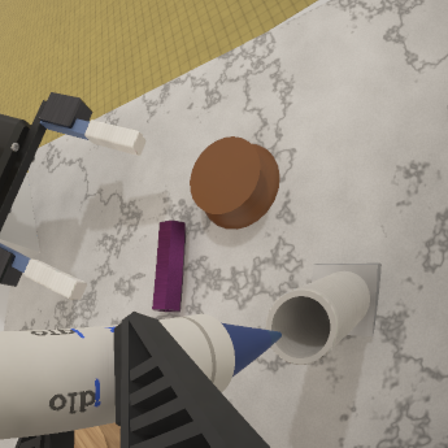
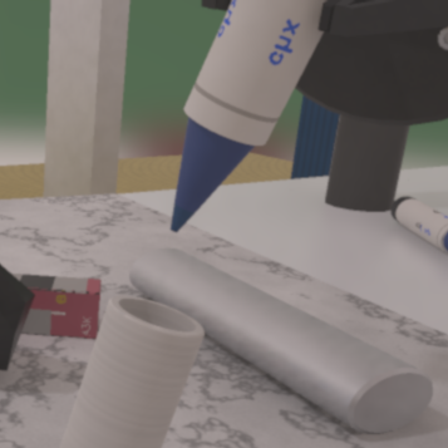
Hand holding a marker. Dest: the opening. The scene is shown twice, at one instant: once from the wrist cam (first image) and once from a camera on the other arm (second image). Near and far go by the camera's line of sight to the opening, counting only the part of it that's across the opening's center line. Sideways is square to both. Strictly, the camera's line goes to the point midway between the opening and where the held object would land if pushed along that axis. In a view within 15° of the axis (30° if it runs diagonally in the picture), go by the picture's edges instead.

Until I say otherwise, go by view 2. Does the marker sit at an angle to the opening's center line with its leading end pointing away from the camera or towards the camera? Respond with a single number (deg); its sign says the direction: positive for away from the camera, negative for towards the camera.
13

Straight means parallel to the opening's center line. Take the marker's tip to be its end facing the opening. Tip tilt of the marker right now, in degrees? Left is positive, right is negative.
+6°

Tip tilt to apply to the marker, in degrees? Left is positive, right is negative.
-6°

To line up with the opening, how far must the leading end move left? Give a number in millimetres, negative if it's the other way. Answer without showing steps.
-3
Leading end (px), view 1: (278, 335)
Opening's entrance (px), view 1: (300, 327)
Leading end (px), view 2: (174, 230)
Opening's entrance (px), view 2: (157, 314)
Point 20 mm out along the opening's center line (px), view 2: (187, 228)
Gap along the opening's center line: 19 mm
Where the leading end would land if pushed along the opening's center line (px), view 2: (145, 310)
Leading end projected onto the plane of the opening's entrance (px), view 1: (305, 319)

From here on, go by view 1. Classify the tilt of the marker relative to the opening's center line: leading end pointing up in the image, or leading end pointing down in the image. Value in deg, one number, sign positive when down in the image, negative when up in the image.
8

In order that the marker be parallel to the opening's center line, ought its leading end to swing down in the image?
No
